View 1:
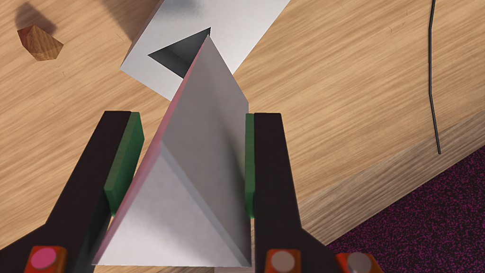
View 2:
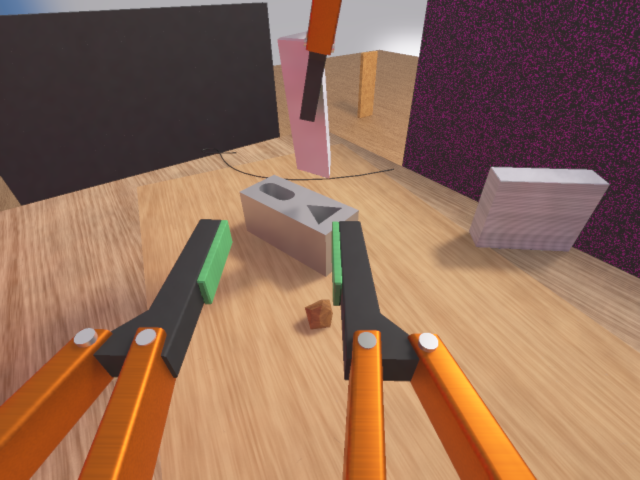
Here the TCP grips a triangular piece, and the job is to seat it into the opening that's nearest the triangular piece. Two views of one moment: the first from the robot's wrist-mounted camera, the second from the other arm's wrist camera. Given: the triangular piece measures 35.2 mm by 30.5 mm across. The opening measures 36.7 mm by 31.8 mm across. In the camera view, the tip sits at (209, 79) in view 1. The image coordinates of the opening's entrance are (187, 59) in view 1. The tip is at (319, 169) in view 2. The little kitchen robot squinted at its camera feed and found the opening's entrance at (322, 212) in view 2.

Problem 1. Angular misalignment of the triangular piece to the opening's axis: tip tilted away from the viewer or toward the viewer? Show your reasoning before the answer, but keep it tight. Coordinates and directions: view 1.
If it were straight, the triangular piece would be seen about 20° from end-on
It's seen about 17° from end-on
Its tail end leans 20 - 17 = 3° toward the viewer, so its tip points away from the viewer
Answer: away
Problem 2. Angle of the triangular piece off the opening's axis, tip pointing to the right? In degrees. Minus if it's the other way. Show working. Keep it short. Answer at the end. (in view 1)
Tip at (209, 79)
50 mm back along its center line: (197, 123)
If it were straight, that would be at (215, 131)
The difference has a component of 17.6 px to the left
At about 2.99 px/mm, that's 17.6 / 2.99 = 5.9 mm
Its tail end leans asin(5.9 / 50) = 7° that way, so its tip points to the right
Answer: +7
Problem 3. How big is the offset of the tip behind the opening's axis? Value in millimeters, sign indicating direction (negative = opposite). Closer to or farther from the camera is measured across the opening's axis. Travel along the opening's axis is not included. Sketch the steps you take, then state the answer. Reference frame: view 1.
View 1: tip at (209, 79), opening at (187, 59)
View 2: tip at (319, 169), opening at (322, 212)
Let g be the gap along the axis, d the offset away from view 1's camera, and s the offset to the right in view 1
s ≈ 10.2 mm
In view 1 it looks 8.4 mm out along the axis: 0.3 g + 0.95 d - 0.07 s = 8.4
In view 2 it looks 39.5 mm out along the axis: 0.83 g - 0.03 d + 0.55 s = 39.5
Solving: g = 40.7 mm, d = -3.3 mm
Answer: -3.3
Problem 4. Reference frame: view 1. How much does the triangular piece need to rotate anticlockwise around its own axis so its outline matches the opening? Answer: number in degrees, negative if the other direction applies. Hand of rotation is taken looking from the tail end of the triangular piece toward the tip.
-37
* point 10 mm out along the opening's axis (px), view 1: (187, 65)
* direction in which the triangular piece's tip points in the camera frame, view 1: [0.01, -0.42, 0.91]
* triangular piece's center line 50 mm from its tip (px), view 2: (314, 116)
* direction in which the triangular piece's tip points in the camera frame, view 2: [0.08, 0.70, 0.71]
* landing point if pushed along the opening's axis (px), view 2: (319, 206)
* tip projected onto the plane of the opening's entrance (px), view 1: (206, 53)
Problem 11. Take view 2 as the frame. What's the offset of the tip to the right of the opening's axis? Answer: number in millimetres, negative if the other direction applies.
-2.4
